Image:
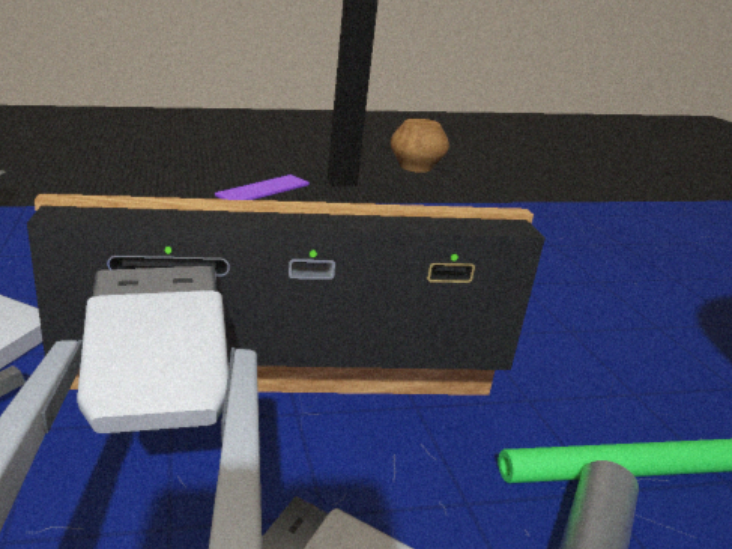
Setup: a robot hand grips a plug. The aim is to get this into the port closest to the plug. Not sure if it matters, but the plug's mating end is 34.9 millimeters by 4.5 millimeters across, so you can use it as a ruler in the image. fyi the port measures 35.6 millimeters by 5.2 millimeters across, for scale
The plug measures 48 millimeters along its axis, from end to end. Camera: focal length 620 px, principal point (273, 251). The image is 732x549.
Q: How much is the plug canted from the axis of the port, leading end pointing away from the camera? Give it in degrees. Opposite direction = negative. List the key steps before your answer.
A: If it were straight, the plug would be seen about 29° from end-on
It's seen about 48° from end-on
Its back end leans 48 - 29 = 19° away from the camera, so its leading end points towards the camera
Answer: -19
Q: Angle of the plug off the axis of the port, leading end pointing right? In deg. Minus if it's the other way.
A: -11
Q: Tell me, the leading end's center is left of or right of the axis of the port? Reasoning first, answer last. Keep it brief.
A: Leading end at (156, 272), port at (168, 265)
Gap along the axis ≈ 5.2 mm
Pushed straight in, it lands at (158, 264)
Its miss has a component of 10.3 px left
Scale that way ≈ 3.36 px/mm
Offset = 10.3 / 3.36 = 3.1 mm
Answer: Left
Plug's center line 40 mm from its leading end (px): (155, 391)
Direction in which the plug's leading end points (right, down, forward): [-0.13, -0.72, 0.68]
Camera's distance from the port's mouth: 19.0 cm
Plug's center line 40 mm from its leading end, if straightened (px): (134, 351)
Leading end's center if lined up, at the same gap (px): (166, 273)
